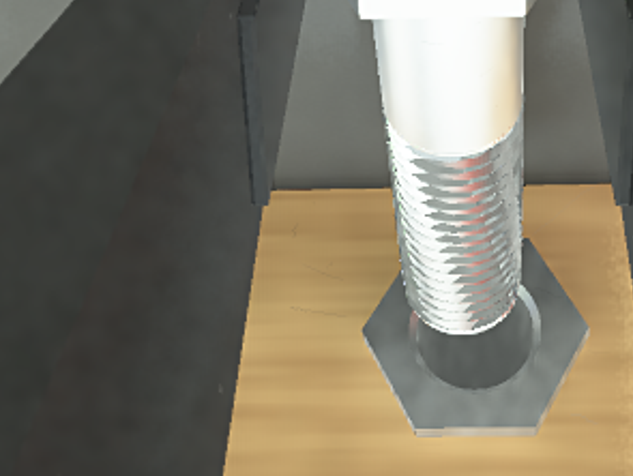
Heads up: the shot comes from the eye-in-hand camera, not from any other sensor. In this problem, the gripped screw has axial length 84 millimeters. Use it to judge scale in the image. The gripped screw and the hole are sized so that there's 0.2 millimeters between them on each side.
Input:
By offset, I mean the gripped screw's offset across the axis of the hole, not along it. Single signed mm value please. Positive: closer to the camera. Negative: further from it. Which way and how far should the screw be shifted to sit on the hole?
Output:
2
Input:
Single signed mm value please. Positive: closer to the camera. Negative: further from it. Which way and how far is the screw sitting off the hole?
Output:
-2
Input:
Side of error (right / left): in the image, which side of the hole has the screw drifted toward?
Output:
Left
